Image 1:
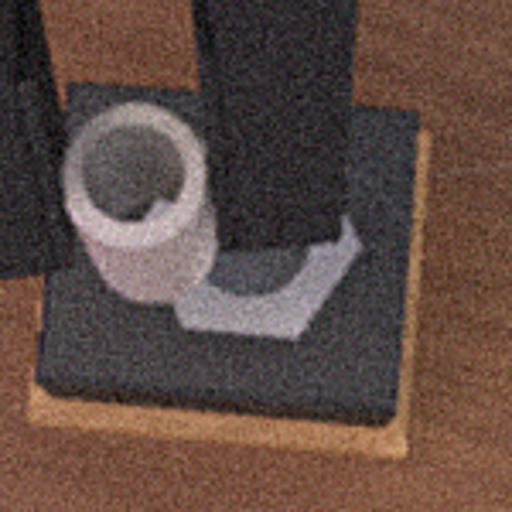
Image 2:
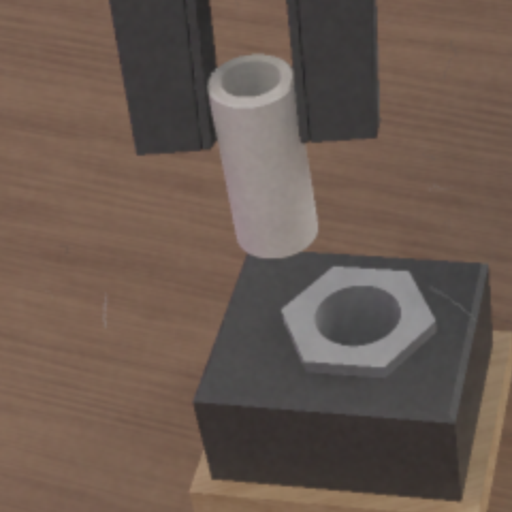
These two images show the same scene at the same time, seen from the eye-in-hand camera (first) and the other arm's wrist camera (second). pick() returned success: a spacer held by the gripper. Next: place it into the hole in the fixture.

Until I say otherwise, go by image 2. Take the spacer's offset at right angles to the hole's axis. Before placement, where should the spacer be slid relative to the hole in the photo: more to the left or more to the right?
It should be slid more to the right.
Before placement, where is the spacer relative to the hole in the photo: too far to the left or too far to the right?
It's too far to the left.
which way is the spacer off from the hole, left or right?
left
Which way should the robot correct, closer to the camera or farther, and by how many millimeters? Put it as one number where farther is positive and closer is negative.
+2.7 mm
